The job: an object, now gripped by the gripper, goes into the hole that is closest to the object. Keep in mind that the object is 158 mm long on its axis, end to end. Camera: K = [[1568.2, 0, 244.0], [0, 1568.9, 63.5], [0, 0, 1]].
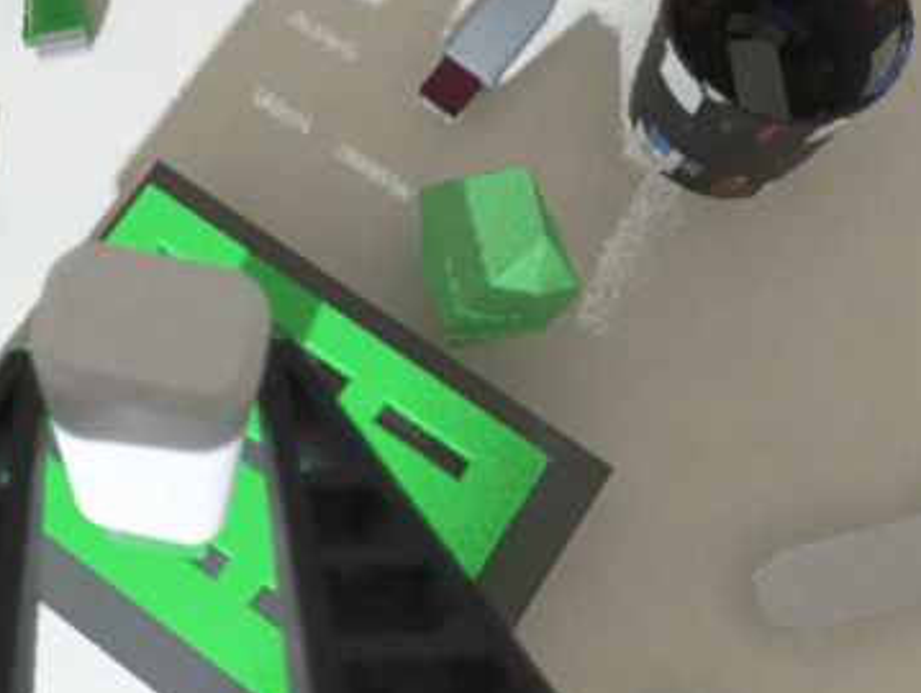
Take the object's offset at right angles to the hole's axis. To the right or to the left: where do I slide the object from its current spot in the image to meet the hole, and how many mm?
To the right, 1.5 mm
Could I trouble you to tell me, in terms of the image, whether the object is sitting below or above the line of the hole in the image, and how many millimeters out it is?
Below, 4.7 mm
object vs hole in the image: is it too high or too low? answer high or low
low
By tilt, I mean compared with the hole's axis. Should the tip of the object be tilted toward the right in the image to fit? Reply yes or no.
yes
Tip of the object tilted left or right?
Left
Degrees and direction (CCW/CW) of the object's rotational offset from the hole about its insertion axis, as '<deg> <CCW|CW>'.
24 CCW
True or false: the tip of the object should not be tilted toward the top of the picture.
False
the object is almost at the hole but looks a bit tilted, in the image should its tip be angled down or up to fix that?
its tip should be angled up.
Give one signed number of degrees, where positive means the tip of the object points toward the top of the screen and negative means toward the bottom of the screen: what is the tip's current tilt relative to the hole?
-3
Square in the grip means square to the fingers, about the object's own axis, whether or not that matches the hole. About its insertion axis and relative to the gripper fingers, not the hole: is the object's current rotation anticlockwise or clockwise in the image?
clockwise
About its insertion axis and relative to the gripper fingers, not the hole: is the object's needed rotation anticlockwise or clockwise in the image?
anticlockwise
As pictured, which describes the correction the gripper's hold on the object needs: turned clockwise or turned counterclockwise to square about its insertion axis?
It needs to be turned counterclockwise.
